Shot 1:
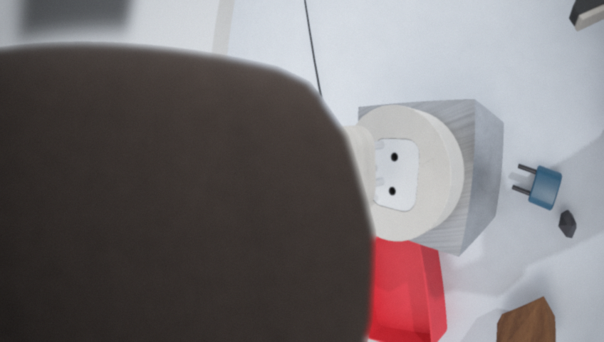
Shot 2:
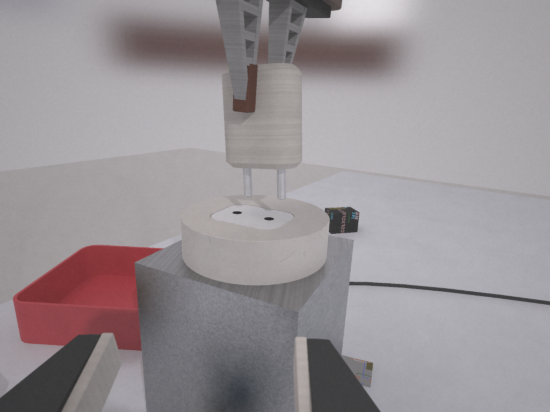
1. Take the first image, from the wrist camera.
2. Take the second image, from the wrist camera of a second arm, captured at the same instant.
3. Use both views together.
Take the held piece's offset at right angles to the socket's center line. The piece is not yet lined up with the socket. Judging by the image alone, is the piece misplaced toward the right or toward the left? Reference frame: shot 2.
Toward the right

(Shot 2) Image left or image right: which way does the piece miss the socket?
Image right

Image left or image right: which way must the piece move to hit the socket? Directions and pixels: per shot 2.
Image left

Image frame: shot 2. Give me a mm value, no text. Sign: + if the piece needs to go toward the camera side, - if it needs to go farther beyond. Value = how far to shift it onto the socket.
-2.9

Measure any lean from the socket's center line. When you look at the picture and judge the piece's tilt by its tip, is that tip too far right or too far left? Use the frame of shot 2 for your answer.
The tip is too far right.

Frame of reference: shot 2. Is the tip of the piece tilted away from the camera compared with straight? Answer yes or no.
no

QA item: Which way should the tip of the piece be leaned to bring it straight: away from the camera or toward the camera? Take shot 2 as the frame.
The tip should be leaned 3° away from the camera.
